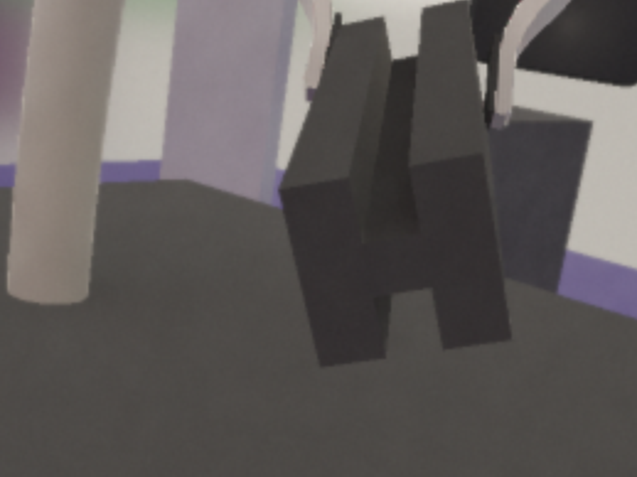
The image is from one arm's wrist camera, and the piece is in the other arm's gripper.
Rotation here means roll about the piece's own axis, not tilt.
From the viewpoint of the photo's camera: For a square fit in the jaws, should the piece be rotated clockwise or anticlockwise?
clockwise
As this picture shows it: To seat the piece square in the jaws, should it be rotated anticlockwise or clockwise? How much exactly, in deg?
clockwise, 19.3 degrees
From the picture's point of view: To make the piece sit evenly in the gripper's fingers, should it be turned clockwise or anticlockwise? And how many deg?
clockwise, 19.3 degrees
